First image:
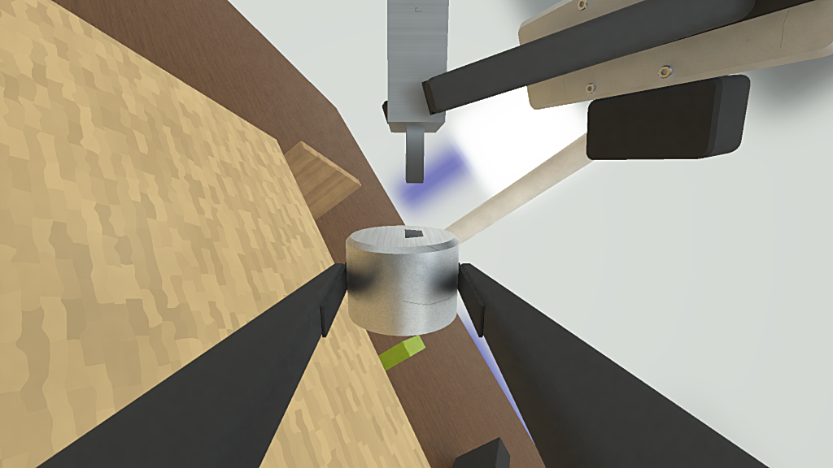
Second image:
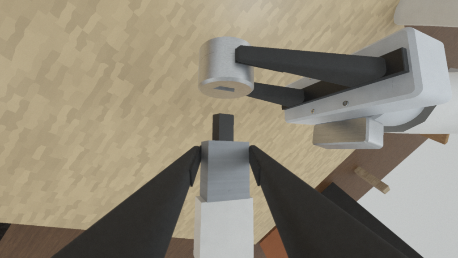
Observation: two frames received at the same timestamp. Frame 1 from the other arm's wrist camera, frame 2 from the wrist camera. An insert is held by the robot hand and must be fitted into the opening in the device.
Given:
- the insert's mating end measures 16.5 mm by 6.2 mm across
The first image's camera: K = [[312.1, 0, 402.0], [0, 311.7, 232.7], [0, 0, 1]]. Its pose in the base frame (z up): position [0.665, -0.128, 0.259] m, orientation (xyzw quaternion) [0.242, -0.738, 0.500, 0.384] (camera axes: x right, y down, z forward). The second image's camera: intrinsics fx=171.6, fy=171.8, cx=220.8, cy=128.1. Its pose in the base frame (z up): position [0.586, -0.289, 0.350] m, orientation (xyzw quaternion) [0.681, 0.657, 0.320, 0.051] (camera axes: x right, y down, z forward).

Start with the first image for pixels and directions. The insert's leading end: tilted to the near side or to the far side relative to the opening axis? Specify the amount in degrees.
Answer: 0 degrees
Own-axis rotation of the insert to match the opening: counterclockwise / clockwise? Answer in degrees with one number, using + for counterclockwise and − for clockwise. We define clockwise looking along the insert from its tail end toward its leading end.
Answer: 0
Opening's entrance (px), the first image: x=413, y=233
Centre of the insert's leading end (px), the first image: x=414, y=182
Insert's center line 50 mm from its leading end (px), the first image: x=415, y=33
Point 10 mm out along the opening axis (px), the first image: x=414, y=207
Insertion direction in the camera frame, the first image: [0.00, 0.98, 0.20]
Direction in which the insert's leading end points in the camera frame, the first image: [0.00, 0.98, 0.20]
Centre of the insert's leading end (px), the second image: x=225, y=114
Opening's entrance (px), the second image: x=225, y=88
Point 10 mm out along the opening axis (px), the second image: x=225, y=102
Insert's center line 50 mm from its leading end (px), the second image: x=224, y=187
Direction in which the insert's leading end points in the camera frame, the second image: [0.02, -0.99, 0.13]
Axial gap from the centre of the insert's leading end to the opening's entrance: 19.3 mm
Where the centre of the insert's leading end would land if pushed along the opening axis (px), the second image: x=225, y=88
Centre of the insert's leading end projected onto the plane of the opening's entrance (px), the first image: x=413, y=233
